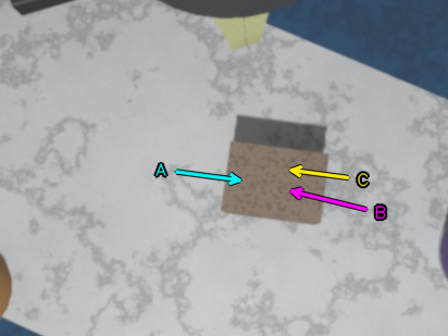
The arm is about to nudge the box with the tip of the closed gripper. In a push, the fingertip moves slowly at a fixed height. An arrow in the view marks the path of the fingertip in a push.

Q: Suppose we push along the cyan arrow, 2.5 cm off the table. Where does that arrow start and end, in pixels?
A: From [177, 171] to [239, 180]

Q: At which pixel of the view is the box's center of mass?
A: [274, 185]

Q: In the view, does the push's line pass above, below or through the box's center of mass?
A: Through it

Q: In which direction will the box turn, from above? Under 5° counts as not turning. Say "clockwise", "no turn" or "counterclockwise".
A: no turn
